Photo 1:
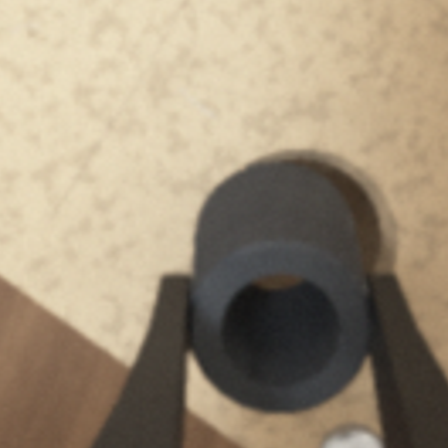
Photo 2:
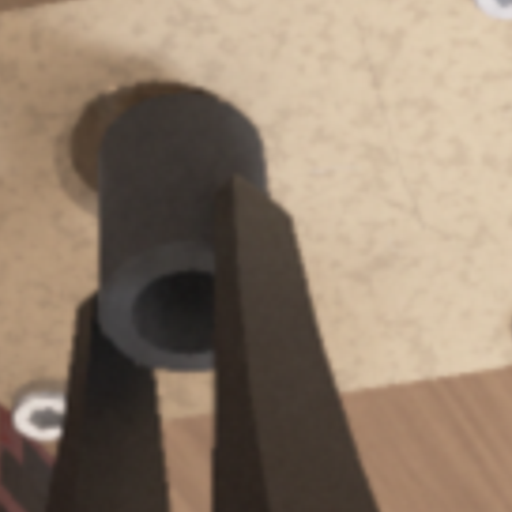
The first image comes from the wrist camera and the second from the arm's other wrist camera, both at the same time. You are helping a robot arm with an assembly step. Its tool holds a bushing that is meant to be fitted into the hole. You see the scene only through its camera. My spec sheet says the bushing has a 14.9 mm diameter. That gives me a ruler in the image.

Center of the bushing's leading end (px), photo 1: [274, 239]
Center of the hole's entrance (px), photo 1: [299, 243]
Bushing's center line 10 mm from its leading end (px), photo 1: [277, 286]
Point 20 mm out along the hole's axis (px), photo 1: [311, 340]
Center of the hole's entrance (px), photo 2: [155, 157]
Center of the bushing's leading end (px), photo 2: [181, 157]
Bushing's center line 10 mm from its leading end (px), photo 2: [186, 239]
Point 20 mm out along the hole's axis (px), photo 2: [165, 332]
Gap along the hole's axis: 1.3 mm
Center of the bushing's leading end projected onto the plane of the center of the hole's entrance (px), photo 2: [180, 147]
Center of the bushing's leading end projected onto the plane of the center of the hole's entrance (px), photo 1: [274, 233]
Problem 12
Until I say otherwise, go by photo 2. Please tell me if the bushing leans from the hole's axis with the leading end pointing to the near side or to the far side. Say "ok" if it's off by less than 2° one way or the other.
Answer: ok
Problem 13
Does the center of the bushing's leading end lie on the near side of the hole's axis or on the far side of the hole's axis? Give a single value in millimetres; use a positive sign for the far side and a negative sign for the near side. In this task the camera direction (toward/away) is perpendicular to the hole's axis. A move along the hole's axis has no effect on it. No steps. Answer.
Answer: -1.0
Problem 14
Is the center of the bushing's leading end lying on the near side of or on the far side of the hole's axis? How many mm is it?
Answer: 1.0 mm to the near side
